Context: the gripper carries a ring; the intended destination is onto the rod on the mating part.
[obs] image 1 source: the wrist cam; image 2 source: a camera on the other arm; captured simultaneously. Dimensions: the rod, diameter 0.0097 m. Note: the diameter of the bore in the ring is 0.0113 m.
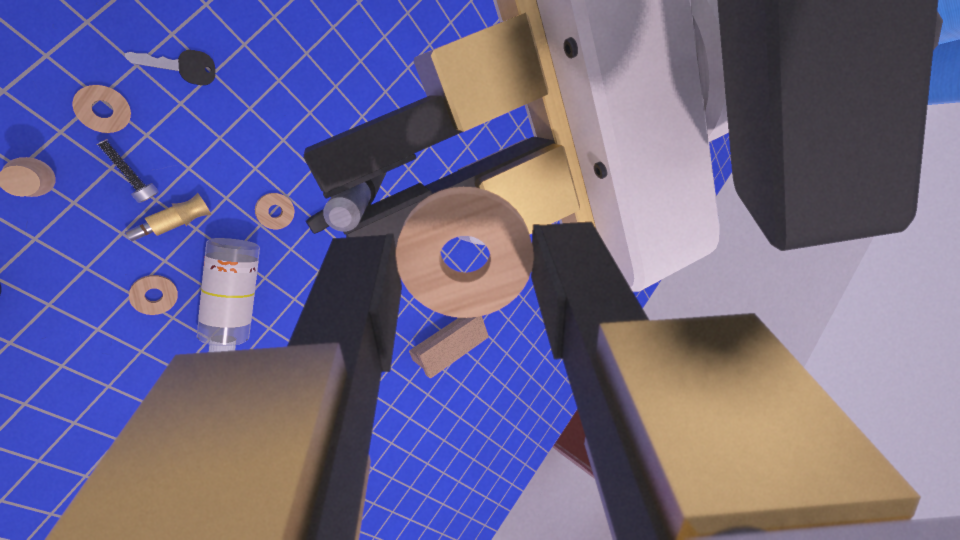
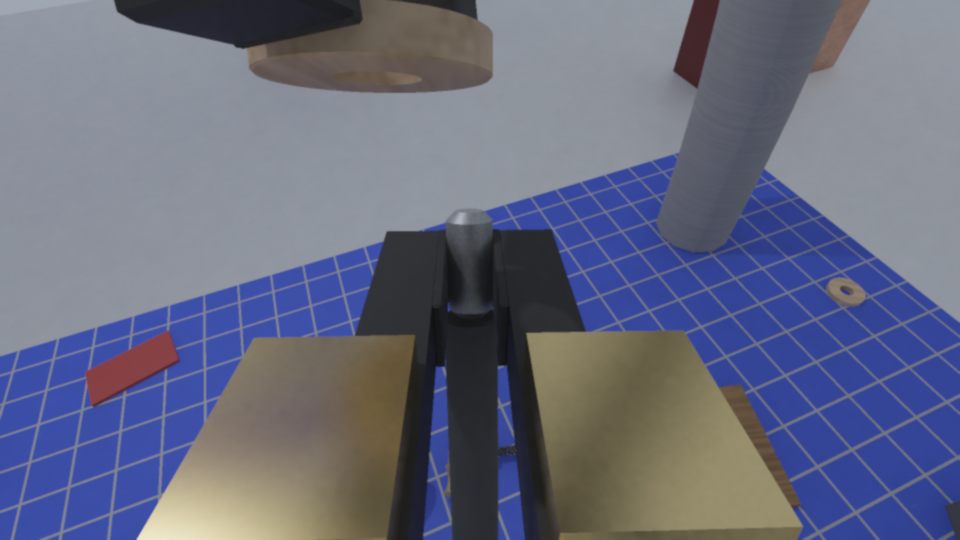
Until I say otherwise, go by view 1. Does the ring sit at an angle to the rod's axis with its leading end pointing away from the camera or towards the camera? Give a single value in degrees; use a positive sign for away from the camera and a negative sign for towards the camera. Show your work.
If it were straight, the ring would be seen about 24° from end-on
It's seen about 25° from end-on
Its back end leans 25 - 24 = 1° away from the camera, so its leading end points towards the camera
Answer: -1
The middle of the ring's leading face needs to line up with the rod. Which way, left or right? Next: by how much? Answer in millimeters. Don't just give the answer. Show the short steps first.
Leading end at [465, 250], rod at [340, 217]
Gap along the axis ≈ 22.1 mm
Pushed straight on, it lands at [462, 216]
Its miss has a component of 118.3 px right
Scale that way ≈ 3.82 px/mm
Offset = 118.3 / 3.82 = 31.0 mm
Answer: Left, 31.0 mm
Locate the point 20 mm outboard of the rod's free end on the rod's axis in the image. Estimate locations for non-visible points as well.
[321, 248]
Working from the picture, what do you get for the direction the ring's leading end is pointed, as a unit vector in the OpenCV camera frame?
[-0.02, -0.45, 0.89]
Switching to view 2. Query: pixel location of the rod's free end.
[468, 210]
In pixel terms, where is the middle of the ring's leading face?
[377, 78]
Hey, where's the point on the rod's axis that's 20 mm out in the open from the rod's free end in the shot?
[466, 107]
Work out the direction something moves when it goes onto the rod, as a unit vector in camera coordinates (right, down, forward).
[0.01, 0.96, 0.28]
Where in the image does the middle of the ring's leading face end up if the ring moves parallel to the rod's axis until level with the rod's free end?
[389, 246]
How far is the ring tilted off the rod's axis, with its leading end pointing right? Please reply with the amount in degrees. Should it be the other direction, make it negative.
-1
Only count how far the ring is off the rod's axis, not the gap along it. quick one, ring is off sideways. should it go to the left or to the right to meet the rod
to the right
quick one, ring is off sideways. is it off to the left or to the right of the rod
to the left
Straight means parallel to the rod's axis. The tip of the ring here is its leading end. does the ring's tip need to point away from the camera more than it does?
yes
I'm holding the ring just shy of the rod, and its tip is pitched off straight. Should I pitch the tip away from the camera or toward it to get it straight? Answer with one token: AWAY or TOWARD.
AWAY
